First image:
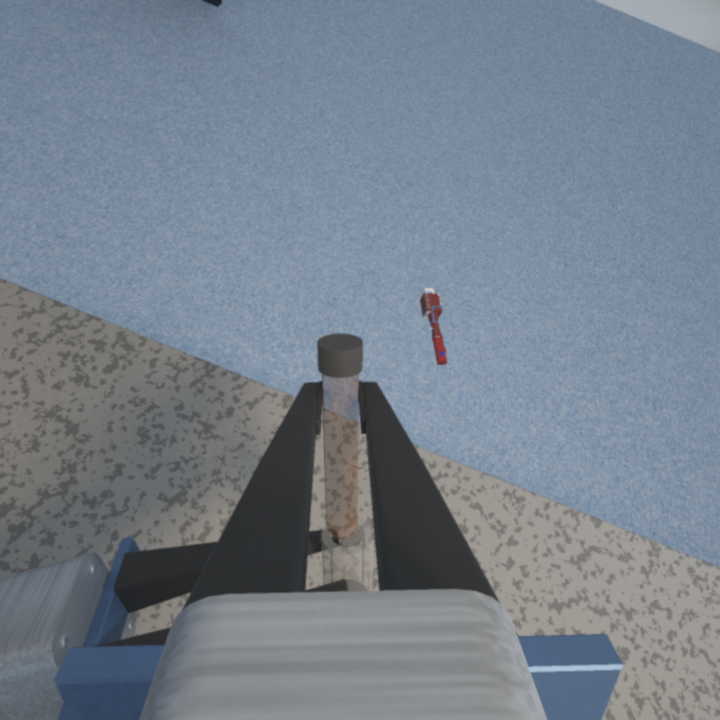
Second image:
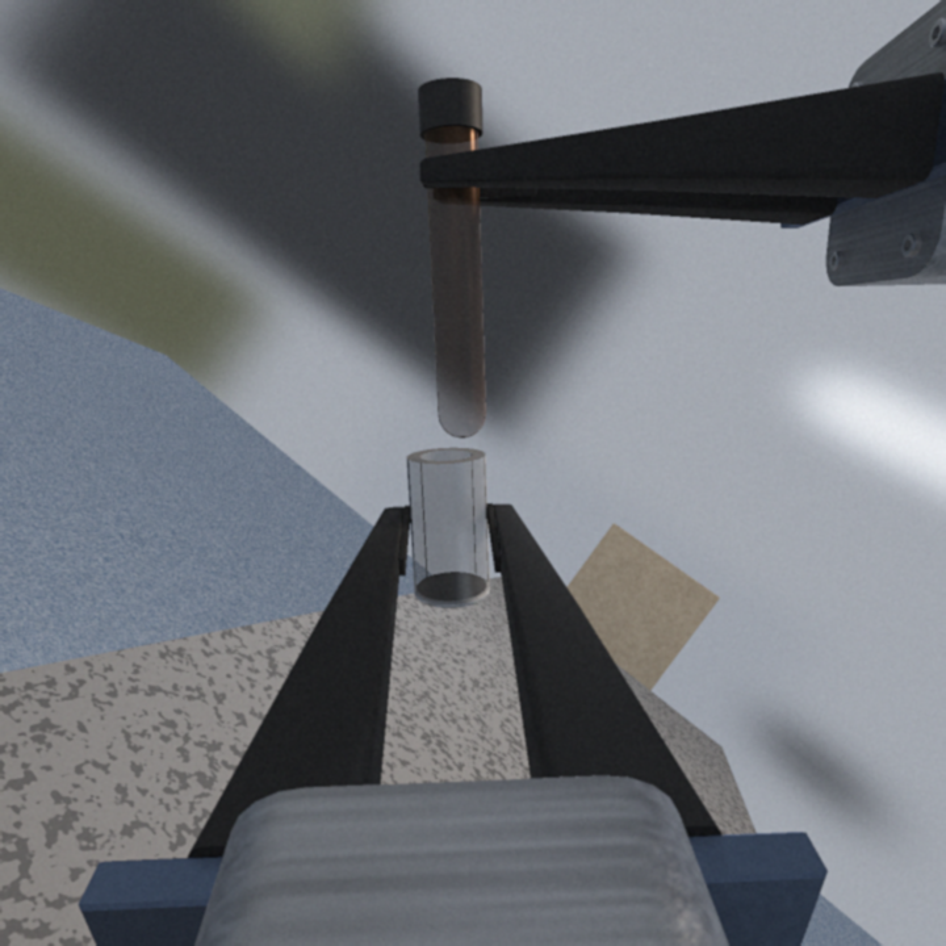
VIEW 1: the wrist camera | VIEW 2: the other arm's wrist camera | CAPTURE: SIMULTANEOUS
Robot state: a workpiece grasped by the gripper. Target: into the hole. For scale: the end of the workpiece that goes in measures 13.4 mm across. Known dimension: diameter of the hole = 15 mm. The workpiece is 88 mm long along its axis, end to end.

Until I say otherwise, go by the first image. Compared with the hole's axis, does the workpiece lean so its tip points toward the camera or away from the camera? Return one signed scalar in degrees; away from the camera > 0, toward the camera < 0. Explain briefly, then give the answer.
If it were straight, the workpiece would be seen about 45° from end-on
It's seen about 45° from end-on
Its rear end leans 45 - 45 = 0°
Answer: 0
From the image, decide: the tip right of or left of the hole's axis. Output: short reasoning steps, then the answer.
Tip at (341, 533), hole at (347, 533)
Gap along the axis ≈ 5.6 mm
Pushed straight in, it lands at (341, 543)
Its miss has a component of 5.6 px left
Scale that way ≈ 2.3 px/mm
Offset = 5.6 / 2.3 = 2.4 mm
Answer: Left
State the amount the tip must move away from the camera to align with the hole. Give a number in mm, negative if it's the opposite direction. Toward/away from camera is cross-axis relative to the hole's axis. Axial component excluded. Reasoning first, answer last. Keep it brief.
The first image: tip at (341, 533), hole at (347, 533)
The second image: tip at (462, 437), hole at (446, 455)
Let g be the gap along the axis, d the offset away from the first image's camera, and s the offset to the right in the first image
s ≈ -2.5 mm
In the first image it looks 0.2 mm out along the axis: 0.71 g + 0.7 d + 0.01 s = 0.2
In the second image it looks 4.9 mm across the axis (right is positive): -0.99 d + 0.16 s = 4.9
Solving: g = 5.6 mm, d = -5.4 mm
Answer: 5.4
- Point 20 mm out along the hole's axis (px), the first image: (347, 497)
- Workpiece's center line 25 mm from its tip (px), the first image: (341, 486)
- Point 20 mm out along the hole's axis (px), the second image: (443, 385)
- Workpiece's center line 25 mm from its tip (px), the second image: (459, 346)
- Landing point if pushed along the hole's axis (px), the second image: (463, 456)
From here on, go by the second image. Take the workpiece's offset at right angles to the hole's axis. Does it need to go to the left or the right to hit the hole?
left
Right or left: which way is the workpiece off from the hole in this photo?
It's off to the right.
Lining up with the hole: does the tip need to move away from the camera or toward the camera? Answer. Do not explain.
Away
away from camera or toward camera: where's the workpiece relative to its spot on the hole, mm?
toward camera, 3.2 mm
